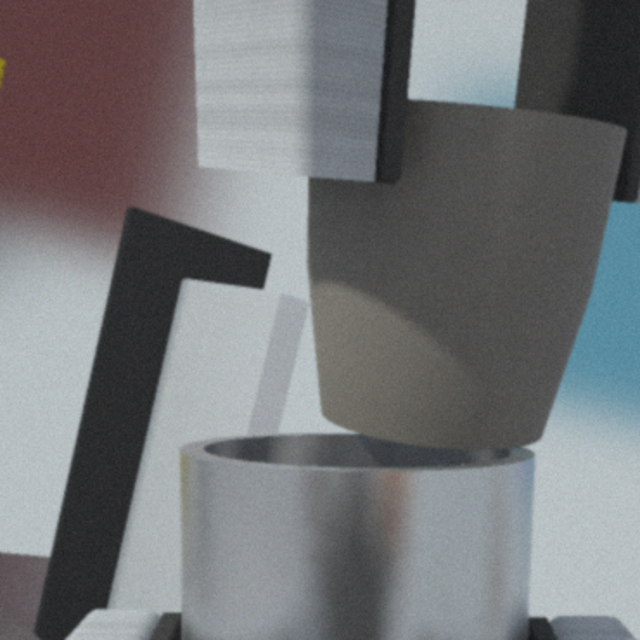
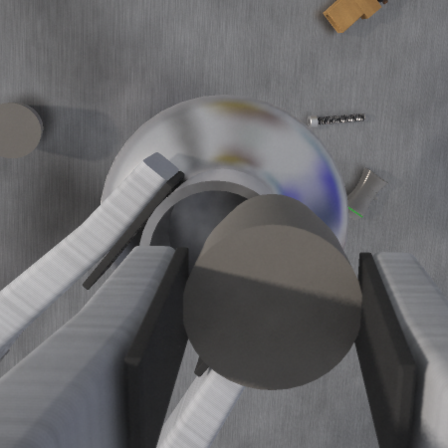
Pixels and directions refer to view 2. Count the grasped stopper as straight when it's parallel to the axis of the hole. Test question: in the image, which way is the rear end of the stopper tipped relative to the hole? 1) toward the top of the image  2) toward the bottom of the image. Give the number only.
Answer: 2
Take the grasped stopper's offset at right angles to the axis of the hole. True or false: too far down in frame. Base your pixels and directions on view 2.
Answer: False
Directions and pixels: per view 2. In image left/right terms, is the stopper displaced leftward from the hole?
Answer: No
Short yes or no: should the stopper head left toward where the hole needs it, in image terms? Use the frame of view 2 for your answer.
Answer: Yes
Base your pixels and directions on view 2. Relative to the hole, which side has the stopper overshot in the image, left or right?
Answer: Right
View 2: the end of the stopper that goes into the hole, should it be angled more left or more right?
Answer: left
